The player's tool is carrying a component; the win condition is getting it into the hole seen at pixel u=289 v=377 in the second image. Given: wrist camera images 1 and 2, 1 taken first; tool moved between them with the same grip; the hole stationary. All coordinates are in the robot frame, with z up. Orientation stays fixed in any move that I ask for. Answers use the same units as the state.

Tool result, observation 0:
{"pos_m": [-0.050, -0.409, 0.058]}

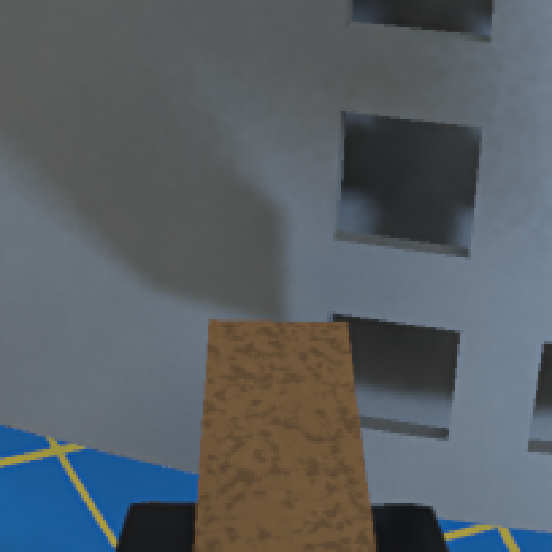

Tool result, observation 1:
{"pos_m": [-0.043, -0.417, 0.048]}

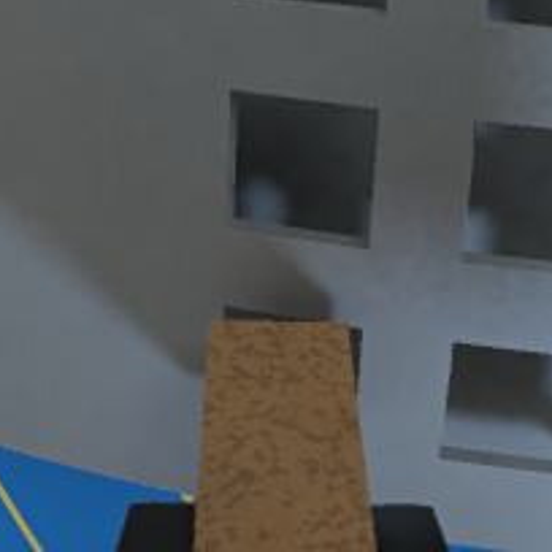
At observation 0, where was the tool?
[-0.050, -0.409, 0.058]
